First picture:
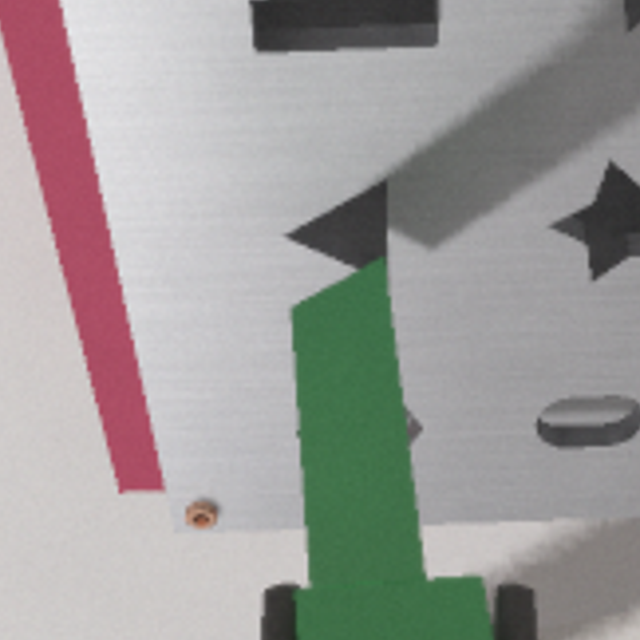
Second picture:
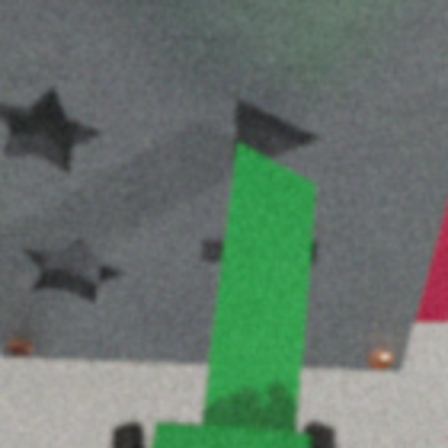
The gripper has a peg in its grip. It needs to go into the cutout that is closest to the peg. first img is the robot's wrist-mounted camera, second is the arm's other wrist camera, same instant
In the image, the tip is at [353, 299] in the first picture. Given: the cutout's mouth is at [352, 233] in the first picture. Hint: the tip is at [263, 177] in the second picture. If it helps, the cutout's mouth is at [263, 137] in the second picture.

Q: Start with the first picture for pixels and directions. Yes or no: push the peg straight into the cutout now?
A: No. Tilt the peg's rear end 3° to the left and 3° toward the viewer, pivoting on its tip. Shift the peg 2.4 mm toward the viewer. Then slide it straight in.
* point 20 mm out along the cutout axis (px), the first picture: [356, 327]
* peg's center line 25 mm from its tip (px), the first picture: [367, 433]
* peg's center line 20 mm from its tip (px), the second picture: [253, 269]
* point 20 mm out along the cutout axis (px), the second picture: [259, 228]
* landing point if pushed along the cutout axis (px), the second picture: [265, 126]
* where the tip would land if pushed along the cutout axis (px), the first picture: [351, 248]
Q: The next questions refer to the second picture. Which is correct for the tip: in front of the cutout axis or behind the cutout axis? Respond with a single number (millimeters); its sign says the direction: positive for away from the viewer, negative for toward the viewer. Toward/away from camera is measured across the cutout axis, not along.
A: -2.4
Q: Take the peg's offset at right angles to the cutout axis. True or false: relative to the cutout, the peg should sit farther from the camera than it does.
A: True
